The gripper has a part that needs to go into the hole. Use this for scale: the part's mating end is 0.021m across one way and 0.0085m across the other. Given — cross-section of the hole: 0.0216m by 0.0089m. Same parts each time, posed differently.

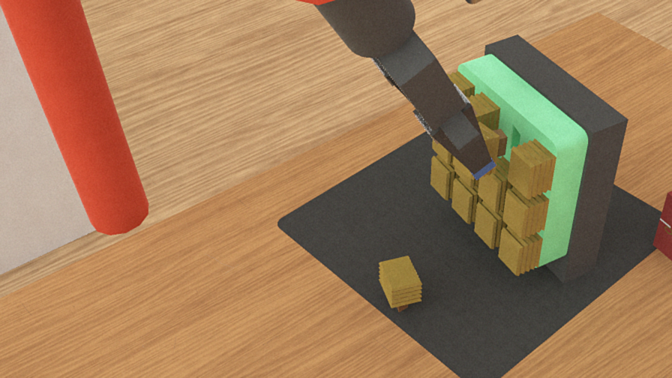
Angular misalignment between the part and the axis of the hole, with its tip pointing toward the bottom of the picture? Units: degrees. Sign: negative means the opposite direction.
5
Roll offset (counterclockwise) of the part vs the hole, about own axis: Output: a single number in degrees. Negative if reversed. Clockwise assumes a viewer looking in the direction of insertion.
7
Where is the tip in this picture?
(503, 143)

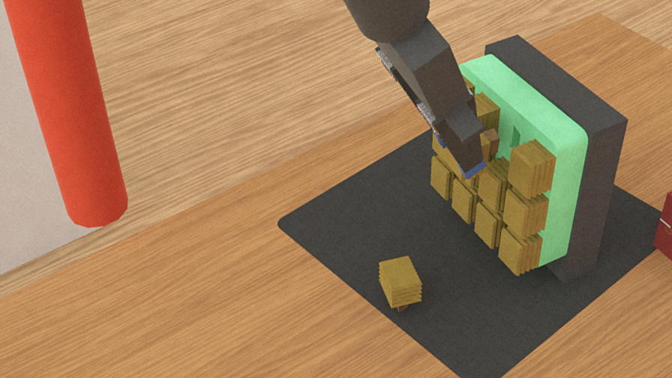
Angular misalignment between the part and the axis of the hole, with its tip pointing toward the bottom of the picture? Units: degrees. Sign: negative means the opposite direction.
1
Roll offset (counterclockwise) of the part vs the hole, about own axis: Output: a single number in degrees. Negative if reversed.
-5
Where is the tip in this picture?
(495, 141)

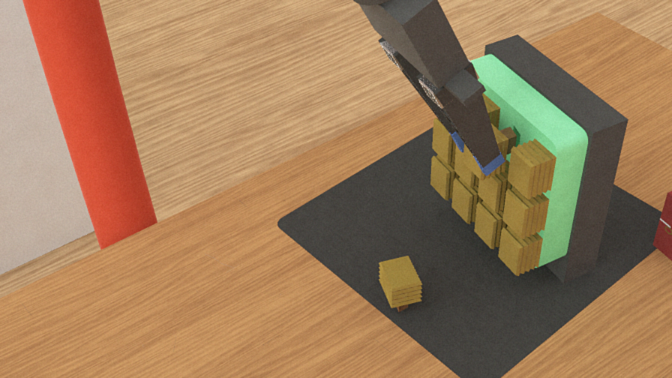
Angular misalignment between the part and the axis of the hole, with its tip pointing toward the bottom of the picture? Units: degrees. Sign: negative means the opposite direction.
0
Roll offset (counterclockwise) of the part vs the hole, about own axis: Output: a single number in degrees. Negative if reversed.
0
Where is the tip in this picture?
(512, 140)

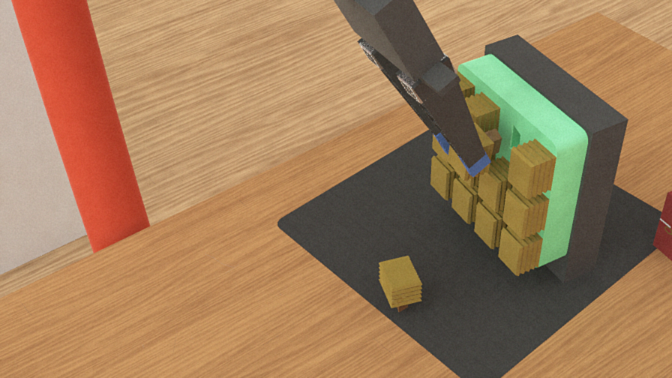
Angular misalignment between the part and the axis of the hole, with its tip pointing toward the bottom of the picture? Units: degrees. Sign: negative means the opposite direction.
0
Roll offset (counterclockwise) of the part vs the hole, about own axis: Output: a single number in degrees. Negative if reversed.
-6
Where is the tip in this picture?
(497, 141)

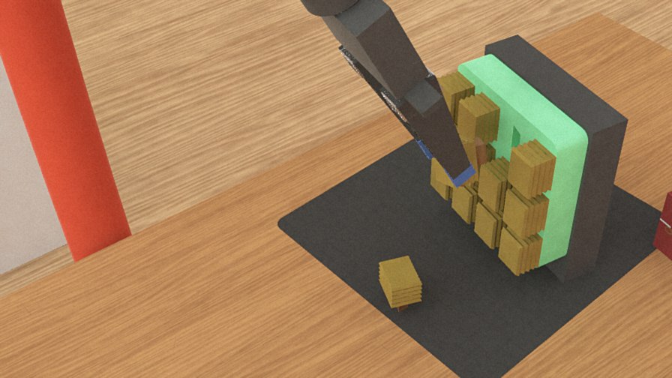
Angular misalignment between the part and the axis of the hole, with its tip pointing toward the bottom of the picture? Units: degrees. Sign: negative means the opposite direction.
2
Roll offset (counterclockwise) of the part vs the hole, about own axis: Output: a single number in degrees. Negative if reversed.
21
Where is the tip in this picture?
(483, 151)
